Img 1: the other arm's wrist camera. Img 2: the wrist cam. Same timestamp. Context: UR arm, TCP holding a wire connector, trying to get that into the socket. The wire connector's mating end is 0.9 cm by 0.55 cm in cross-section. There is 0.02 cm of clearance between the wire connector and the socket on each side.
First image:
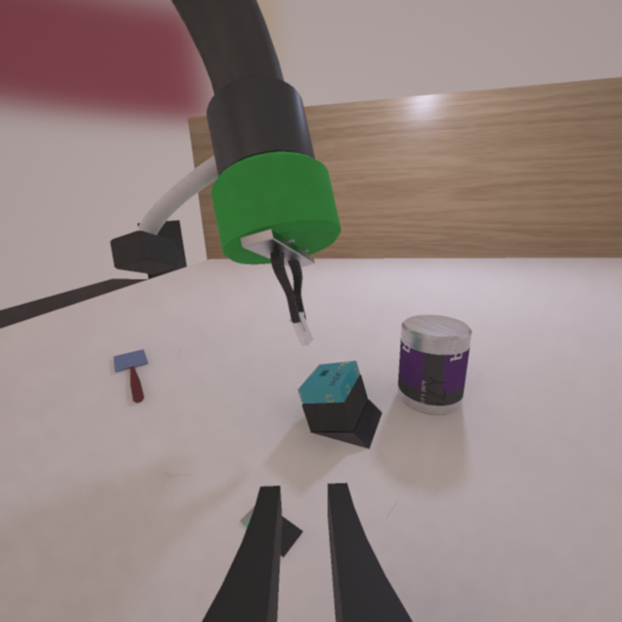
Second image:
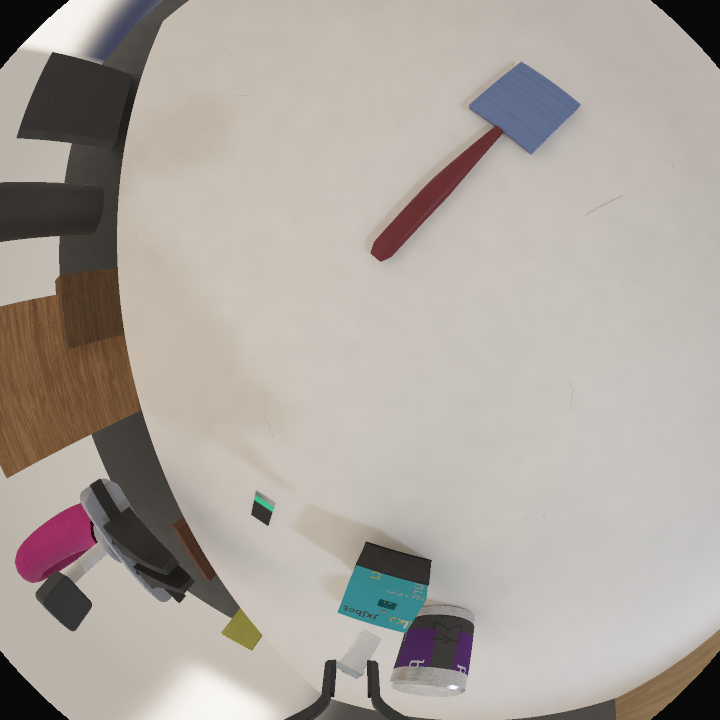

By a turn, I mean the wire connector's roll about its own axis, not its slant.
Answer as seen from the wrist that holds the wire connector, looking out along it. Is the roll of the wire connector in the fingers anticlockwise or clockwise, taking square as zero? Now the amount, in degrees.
Clockwise, 27°

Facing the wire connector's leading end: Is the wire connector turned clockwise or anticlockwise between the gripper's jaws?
Anticlockwise

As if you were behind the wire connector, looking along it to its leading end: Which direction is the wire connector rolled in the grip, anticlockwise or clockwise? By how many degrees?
Clockwise, 27°
